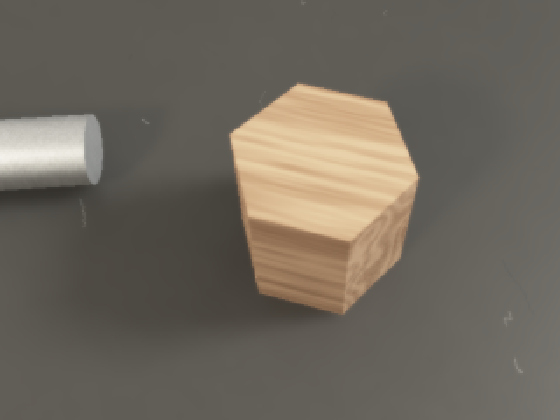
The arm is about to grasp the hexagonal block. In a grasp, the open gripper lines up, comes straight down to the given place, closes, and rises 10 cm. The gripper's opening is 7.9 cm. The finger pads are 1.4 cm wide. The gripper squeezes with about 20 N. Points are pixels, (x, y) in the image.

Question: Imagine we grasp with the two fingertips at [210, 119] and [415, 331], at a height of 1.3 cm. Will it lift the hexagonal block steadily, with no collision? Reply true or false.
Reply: true
